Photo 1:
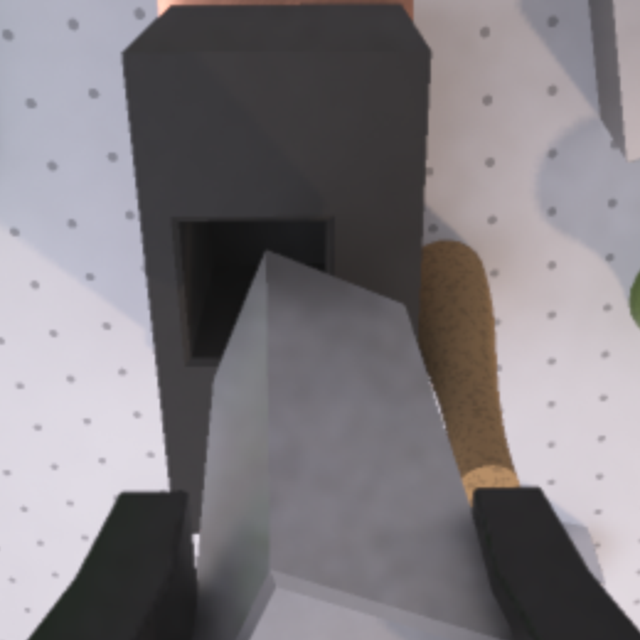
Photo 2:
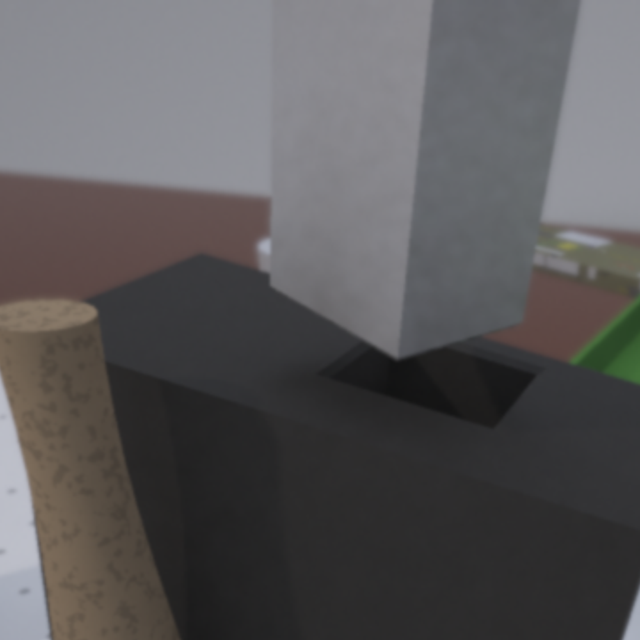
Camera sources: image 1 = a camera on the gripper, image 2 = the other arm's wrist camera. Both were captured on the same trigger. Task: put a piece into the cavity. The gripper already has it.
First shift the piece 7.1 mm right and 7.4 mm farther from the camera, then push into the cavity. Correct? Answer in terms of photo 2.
No. Swing the piece's back end 2.4 deg farther from the camera, pivoting on its tip. Turn it 23.6 deg counterclockwise, as seen from its back end. Then make that move, and guide it straight in.
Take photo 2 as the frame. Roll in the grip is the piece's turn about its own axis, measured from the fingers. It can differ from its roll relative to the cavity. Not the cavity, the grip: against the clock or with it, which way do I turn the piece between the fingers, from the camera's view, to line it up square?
against
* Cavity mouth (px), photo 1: (256, 294)
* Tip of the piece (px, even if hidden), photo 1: (307, 340)
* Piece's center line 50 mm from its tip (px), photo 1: (322, 494)
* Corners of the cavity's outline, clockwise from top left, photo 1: (177, 223), (328, 221), (328, 359), (189, 361)
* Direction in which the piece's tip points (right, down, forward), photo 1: [-0.06, -0.54, 0.84]
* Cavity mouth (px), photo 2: (439, 371)
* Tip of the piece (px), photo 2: (398, 310)
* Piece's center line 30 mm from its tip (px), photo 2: (421, 75)
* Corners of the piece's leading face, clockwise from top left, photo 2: (280, 293), (400, 269), (512, 327), (397, 360)
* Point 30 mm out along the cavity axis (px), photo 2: (468, 167)
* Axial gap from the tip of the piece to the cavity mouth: 10.9 mm
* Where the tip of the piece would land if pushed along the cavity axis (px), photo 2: (390, 382)
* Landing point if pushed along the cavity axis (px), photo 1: (307, 316)
